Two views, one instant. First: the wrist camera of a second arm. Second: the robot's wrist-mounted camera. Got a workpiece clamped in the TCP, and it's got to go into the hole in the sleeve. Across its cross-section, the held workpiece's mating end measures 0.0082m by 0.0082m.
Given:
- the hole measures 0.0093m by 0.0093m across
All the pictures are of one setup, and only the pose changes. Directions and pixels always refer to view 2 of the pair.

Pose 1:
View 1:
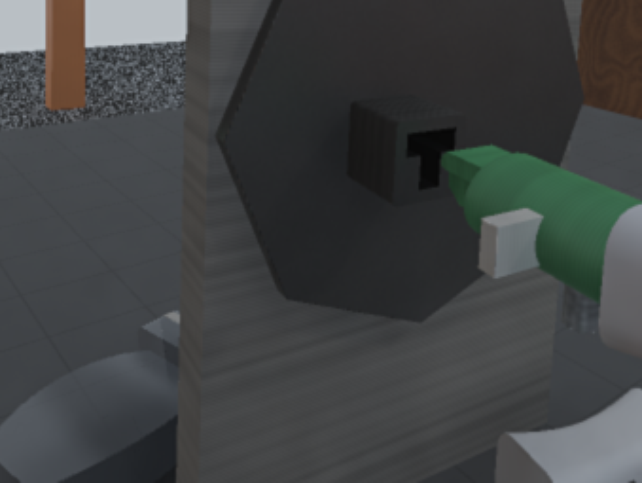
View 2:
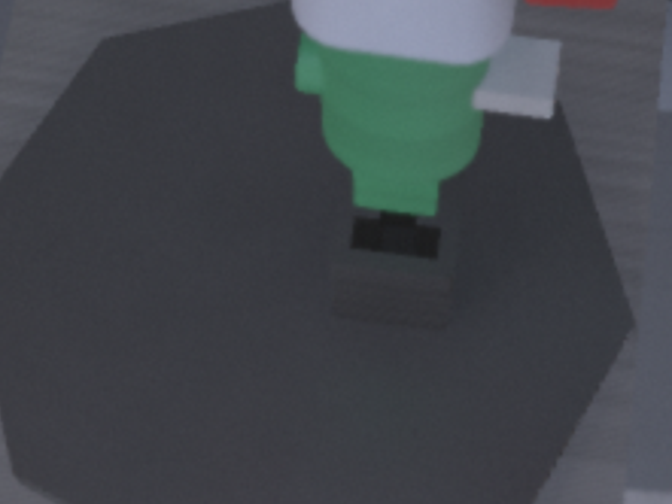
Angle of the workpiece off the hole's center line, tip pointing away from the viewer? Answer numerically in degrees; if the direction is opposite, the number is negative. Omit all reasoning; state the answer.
0
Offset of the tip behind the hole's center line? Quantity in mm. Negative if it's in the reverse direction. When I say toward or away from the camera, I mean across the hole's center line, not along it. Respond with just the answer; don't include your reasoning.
-0.3
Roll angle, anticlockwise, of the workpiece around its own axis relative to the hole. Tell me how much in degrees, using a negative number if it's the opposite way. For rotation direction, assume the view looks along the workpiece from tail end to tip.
0
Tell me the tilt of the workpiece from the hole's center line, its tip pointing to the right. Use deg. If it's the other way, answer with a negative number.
0
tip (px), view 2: (398, 191)
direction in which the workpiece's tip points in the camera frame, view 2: [-0.07, 0.26, 0.96]

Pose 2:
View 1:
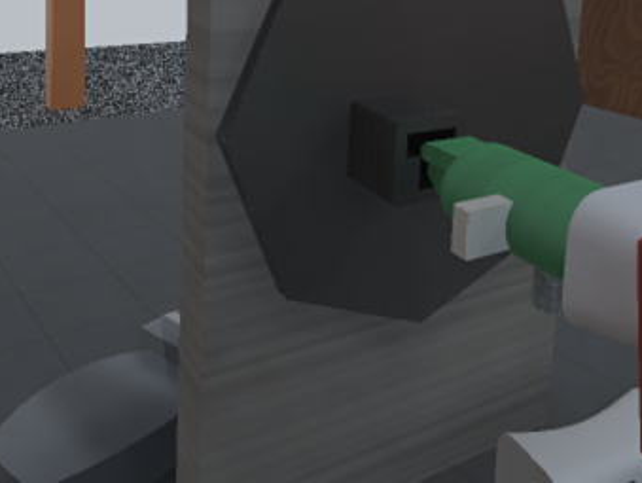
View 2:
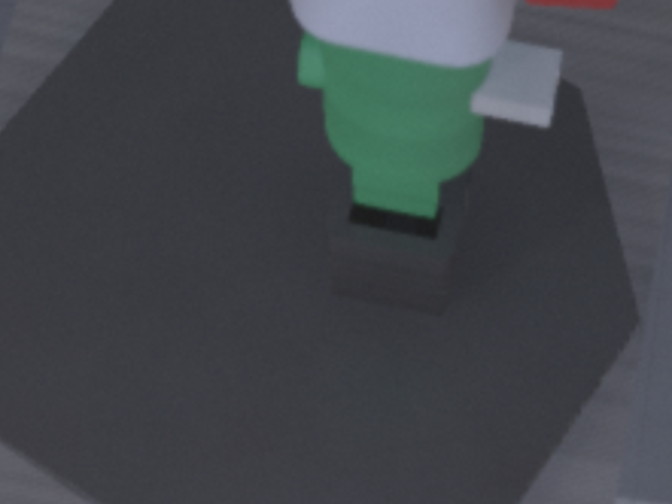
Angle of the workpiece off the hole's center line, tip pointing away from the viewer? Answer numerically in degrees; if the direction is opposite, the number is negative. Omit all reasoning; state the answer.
0
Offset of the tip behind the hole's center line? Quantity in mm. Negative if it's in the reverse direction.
-0.3
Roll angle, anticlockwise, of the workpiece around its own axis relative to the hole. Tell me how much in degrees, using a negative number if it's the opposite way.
0
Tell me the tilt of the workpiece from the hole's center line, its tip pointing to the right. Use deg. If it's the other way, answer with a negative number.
0
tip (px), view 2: (401, 190)
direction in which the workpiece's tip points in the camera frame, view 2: [-0.06, 0.26, 0.96]
